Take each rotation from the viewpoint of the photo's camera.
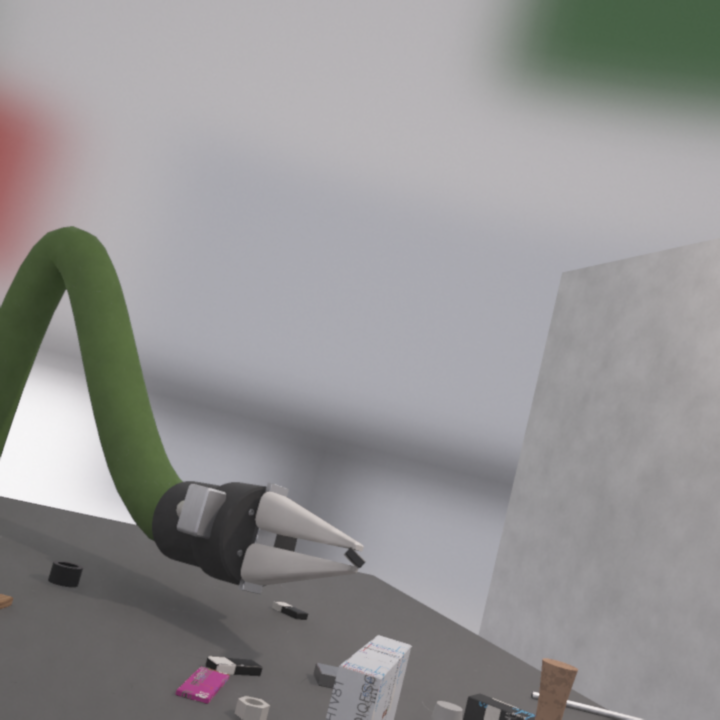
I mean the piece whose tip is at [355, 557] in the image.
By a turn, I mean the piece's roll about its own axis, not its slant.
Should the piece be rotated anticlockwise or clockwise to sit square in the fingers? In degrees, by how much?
30° anticlockwise
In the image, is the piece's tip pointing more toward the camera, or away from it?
Toward
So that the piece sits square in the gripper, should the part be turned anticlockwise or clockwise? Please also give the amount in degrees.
30° anticlockwise
